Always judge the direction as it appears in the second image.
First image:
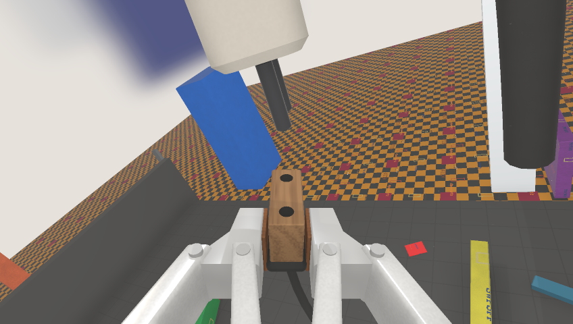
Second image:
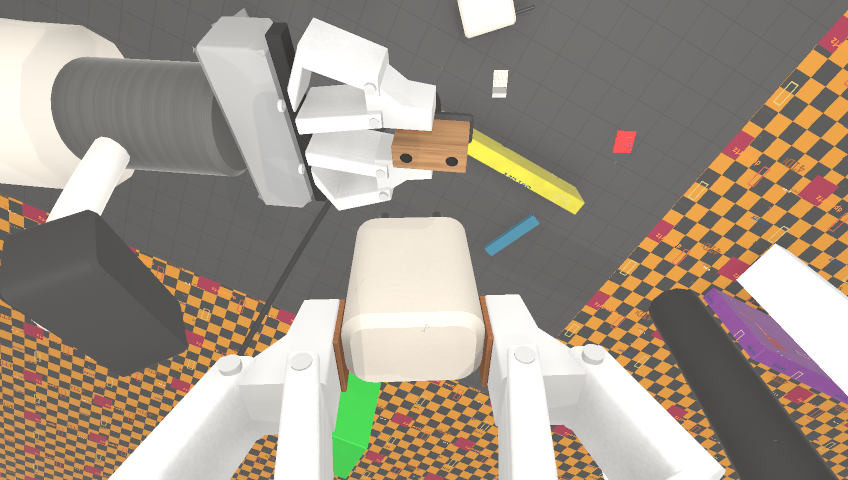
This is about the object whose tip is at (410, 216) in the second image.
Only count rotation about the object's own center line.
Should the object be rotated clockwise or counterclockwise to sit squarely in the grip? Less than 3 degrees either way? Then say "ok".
ok
